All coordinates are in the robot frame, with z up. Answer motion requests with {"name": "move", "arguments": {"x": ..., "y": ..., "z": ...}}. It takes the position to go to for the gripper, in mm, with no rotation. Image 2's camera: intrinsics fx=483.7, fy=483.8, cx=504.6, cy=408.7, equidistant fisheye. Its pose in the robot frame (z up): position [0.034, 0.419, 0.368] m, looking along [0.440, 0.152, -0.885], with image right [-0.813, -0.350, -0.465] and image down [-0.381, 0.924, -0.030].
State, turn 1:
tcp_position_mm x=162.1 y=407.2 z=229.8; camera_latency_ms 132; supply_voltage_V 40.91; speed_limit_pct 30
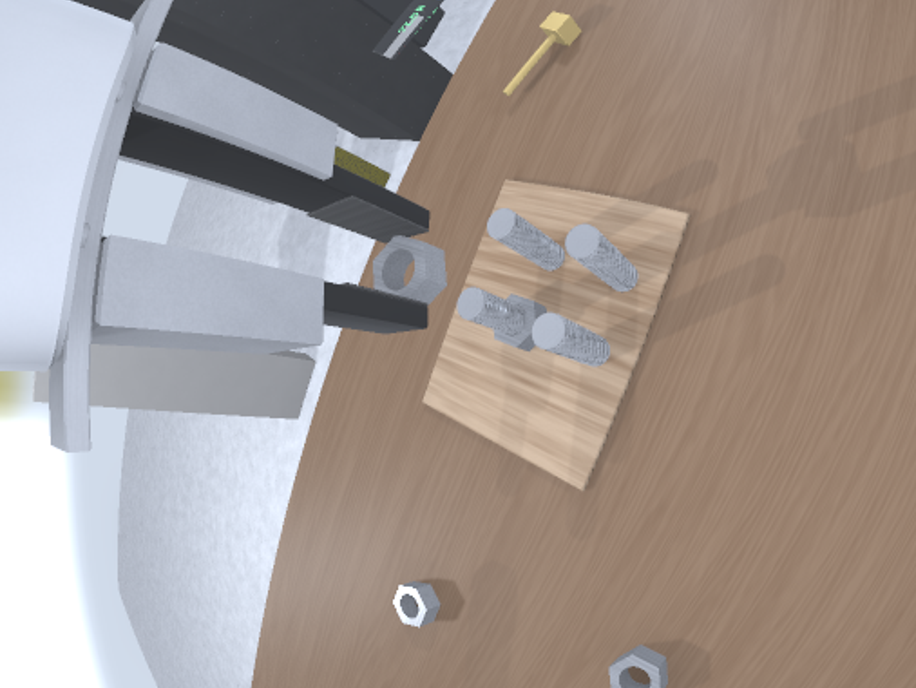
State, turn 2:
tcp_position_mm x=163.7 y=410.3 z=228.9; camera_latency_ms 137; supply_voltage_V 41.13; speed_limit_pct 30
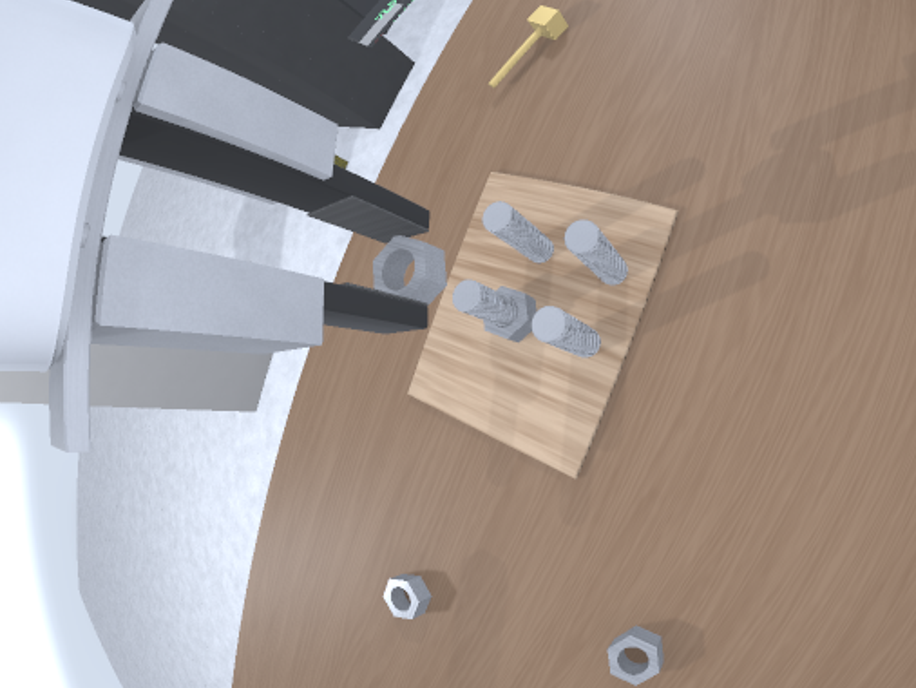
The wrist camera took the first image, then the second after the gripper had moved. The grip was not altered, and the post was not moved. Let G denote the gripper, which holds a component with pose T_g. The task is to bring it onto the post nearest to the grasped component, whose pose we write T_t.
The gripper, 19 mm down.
{"name": "move", "arguments": {"x": 163.7, "y": 410.3, "z": 209.9}}

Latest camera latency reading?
137 ms

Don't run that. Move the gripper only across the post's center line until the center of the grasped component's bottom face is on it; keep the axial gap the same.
{"name": "move", "arguments": {"x": 162.9, "y": 410.2, "z": 228.9}}
